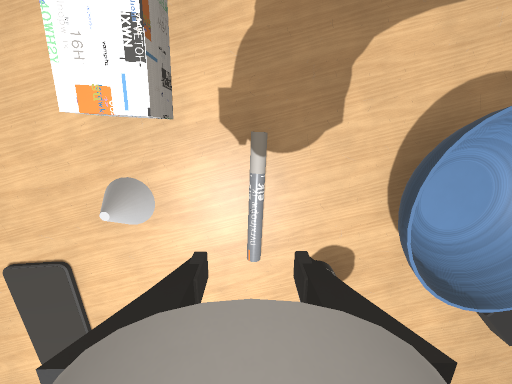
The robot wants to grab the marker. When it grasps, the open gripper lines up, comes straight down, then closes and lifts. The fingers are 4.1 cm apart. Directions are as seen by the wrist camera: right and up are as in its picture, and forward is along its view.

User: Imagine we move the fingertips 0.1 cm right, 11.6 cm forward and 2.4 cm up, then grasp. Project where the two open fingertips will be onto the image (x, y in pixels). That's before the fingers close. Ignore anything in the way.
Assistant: [234, 202] and [275, 202]

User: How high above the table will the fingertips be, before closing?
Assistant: 2.0 cm

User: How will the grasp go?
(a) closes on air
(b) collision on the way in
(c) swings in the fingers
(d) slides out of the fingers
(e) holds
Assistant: a

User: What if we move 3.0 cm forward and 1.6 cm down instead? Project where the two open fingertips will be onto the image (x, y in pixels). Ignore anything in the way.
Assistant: [218, 274] and [285, 274]
